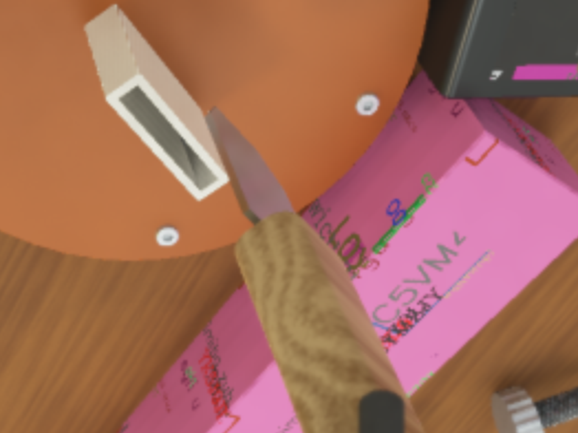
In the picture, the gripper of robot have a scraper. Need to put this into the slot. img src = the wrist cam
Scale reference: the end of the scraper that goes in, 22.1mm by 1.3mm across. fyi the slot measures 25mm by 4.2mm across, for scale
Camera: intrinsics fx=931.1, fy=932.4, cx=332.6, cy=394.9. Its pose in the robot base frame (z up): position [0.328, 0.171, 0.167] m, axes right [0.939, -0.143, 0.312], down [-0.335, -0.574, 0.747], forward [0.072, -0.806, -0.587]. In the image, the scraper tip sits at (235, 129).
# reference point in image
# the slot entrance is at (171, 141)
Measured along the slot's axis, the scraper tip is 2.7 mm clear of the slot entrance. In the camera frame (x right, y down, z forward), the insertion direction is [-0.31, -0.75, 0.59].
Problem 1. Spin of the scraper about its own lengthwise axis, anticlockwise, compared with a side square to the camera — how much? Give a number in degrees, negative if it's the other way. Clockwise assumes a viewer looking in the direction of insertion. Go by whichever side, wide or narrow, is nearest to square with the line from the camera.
17
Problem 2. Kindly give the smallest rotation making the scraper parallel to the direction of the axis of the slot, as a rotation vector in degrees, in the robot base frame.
[0, 0, 0]
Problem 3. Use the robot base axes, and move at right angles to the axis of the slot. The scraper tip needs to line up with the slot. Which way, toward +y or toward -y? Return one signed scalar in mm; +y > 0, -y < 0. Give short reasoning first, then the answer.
Move to the right ≈ -11.1 mm, along [1.00, 0.05, 0.00]
Move further from the camera ≈ -0.3 mm, along [0.05, -1.00, 0.00]
y: -11.1 × 0.05 + -0.3 × -1.0 = -0.3 mm
So: -0.3
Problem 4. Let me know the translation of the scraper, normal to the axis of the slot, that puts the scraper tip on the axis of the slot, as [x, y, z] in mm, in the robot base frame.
[-11.1, -0.3, 0.0]
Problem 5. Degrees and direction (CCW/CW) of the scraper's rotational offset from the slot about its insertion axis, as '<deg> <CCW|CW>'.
4 CCW
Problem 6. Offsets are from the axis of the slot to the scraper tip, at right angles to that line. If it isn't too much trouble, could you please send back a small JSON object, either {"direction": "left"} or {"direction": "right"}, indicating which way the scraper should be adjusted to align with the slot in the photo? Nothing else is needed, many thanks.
{"direction": "left"}
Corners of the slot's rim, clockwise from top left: (117, 99), (137, 84), (219, 179), (200, 191)
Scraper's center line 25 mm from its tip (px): (274, 221)
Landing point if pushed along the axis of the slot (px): (231, 120)
